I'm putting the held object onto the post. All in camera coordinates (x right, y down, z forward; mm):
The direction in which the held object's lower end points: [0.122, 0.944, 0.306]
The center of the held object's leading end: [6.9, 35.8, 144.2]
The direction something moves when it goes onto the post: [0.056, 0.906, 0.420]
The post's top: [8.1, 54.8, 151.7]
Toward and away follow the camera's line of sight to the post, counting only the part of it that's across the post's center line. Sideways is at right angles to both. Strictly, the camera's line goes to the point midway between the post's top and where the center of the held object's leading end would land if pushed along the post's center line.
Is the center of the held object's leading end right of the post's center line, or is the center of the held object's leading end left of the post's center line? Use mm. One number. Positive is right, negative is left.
0
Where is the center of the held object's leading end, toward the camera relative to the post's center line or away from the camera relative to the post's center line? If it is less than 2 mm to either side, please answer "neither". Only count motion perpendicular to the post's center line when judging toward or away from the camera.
neither
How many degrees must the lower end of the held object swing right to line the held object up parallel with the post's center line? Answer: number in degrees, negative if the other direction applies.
-4
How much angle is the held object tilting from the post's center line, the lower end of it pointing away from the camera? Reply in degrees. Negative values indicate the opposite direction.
-7
